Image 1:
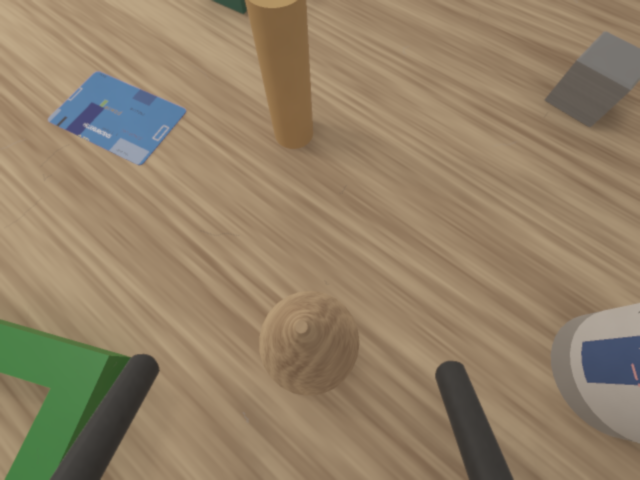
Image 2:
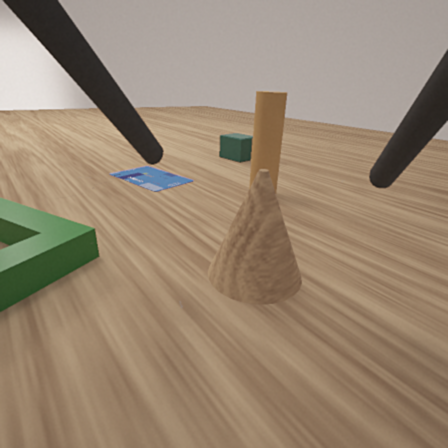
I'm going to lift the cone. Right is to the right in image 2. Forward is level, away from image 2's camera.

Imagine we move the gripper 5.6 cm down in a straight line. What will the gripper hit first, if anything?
Nothing
